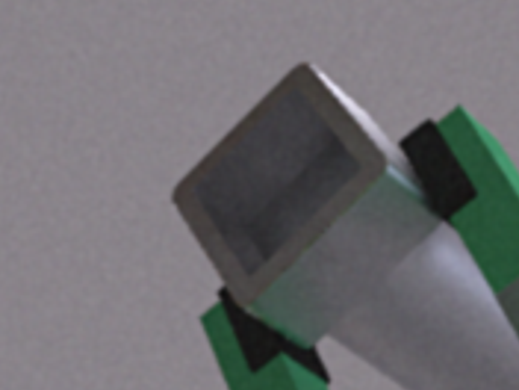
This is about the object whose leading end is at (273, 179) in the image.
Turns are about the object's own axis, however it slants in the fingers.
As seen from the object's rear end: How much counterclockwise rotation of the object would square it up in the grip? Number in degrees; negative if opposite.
7
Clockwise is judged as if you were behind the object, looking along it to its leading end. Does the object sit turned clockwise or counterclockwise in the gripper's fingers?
Clockwise
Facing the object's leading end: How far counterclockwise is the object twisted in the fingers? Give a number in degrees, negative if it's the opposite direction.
7
